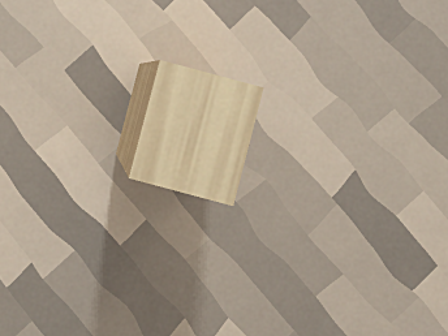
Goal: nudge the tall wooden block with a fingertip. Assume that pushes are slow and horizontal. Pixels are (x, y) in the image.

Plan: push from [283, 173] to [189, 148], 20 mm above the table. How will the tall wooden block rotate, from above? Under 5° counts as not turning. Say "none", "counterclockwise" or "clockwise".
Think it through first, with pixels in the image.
In the image, it goes mostly left.
The center of mass is at [180, 125]. Projected to the push's height, it's at [174, 122].
The push's line passes below the center of mass.
Pushing left, below the center of mass, turns it clockwise.
Answer: clockwise
